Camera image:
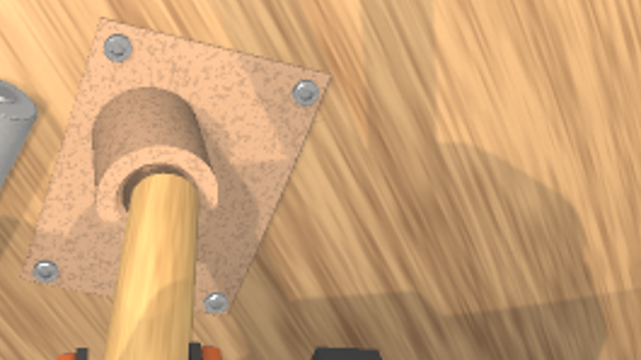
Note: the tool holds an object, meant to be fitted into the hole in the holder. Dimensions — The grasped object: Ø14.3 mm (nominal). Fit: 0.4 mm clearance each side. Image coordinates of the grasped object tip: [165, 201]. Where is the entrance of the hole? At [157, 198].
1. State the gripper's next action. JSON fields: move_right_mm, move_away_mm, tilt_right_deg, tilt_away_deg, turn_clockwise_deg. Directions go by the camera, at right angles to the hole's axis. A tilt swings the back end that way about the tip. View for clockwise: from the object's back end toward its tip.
{"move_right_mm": -1.5, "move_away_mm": 1.2, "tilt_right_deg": 10, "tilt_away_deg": 0, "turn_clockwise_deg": 0}

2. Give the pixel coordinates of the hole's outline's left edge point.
[122, 205]

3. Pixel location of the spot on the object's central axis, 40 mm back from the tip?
[150, 331]

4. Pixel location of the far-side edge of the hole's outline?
[162, 226]

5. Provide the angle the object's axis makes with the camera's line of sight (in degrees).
35°

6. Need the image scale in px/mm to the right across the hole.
4.7

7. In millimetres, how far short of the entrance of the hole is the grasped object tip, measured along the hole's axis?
3 mm

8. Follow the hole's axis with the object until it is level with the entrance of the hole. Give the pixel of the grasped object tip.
[163, 193]
